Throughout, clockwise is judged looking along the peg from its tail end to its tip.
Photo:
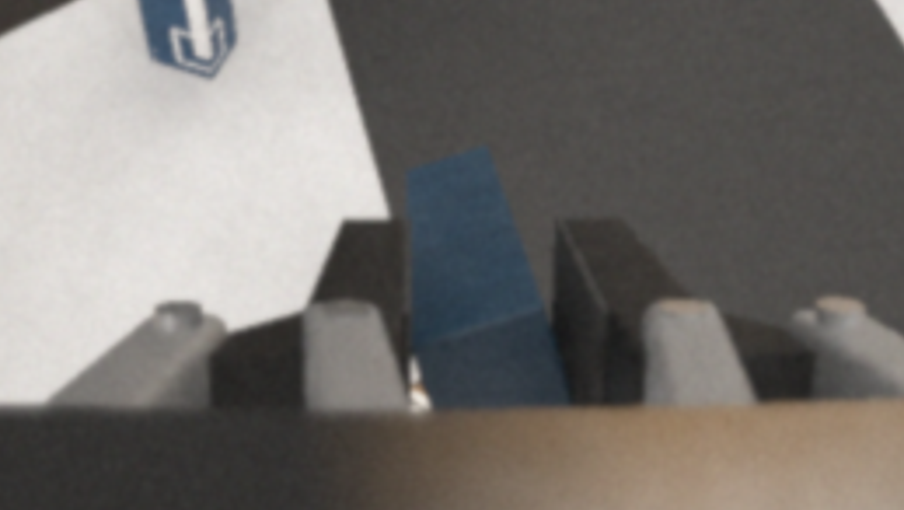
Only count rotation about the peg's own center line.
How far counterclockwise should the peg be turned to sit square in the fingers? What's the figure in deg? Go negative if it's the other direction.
-18

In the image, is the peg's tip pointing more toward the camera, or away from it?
away
